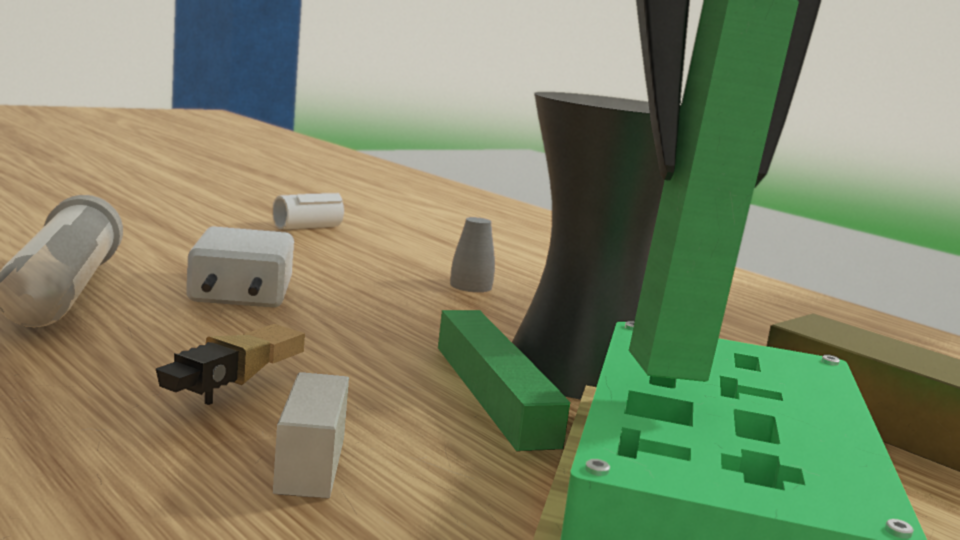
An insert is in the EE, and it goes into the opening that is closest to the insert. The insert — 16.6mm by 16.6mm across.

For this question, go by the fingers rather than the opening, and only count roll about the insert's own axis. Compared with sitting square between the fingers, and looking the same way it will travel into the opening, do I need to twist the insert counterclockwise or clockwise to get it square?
clockwise
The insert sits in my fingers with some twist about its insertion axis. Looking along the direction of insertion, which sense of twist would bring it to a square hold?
Clockwise
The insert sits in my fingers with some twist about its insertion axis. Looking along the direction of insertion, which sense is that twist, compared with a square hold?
Counterclockwise
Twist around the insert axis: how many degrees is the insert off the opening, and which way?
20°, counterclockwise
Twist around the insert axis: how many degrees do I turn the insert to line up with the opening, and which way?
20°, clockwise
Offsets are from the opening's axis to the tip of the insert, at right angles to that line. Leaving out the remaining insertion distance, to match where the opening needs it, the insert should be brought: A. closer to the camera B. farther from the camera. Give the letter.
A
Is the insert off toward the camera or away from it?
away
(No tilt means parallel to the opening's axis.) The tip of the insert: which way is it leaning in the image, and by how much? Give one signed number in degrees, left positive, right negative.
3°
